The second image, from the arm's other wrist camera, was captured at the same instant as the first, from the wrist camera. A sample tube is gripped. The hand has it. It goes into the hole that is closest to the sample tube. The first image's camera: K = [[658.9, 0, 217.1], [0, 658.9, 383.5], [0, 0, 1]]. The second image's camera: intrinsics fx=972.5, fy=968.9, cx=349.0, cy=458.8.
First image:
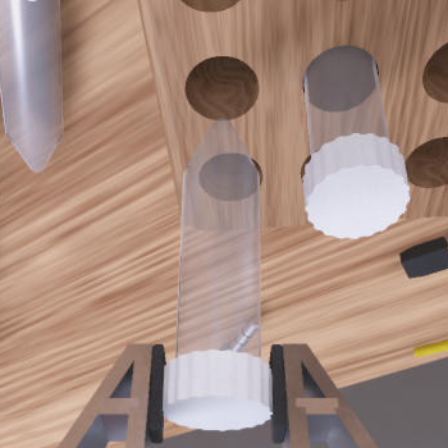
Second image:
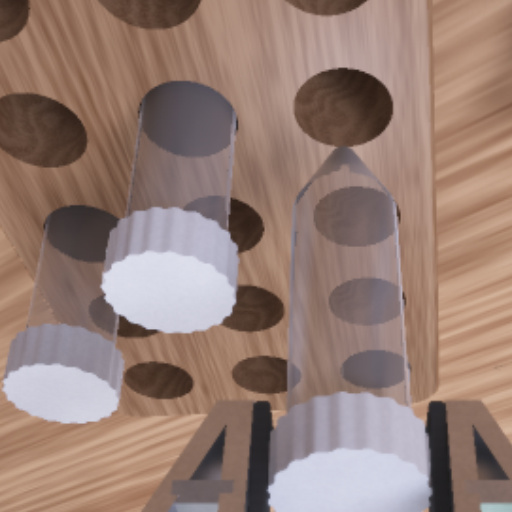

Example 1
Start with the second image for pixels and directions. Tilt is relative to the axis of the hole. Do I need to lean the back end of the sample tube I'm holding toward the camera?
No.
